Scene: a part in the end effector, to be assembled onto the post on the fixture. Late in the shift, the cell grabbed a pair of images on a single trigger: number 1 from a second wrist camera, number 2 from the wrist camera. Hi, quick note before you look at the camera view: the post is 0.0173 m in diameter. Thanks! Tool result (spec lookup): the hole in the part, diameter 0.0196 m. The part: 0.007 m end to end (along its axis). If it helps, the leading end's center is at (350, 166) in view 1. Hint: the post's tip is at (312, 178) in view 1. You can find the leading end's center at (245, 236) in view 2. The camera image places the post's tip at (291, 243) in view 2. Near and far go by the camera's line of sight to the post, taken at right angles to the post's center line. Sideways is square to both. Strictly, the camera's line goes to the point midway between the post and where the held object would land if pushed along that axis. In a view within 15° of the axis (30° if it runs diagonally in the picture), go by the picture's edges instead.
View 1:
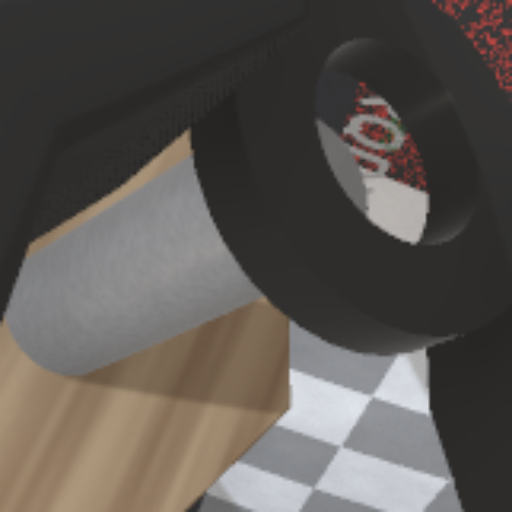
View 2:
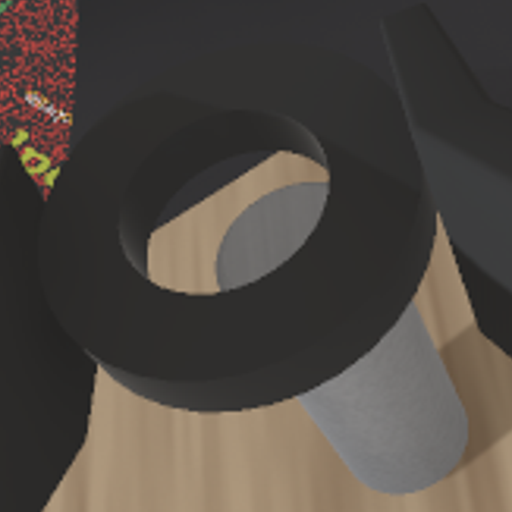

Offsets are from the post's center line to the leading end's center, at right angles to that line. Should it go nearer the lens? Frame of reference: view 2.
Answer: No
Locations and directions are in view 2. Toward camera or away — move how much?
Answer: 4.0 mm away from the camera.
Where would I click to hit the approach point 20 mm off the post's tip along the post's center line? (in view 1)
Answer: (456, 93)
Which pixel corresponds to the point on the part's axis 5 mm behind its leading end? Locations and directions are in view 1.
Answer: (388, 146)
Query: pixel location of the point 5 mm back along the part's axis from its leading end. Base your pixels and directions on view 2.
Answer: (227, 207)
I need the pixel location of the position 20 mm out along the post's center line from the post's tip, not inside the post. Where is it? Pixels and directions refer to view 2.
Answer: (220, 122)
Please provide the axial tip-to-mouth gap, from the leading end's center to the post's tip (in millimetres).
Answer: 9.5
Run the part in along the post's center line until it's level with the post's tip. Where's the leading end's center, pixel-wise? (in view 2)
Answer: (278, 287)
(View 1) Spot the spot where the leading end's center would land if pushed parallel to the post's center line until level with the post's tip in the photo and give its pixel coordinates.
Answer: (285, 203)
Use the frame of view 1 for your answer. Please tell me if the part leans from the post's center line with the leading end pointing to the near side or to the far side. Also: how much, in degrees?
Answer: 1.3 degrees to the far side
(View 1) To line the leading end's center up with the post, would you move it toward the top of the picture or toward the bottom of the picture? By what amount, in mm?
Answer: 0.8 mm up
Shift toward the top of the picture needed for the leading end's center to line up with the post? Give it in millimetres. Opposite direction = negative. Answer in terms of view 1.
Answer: 0.8
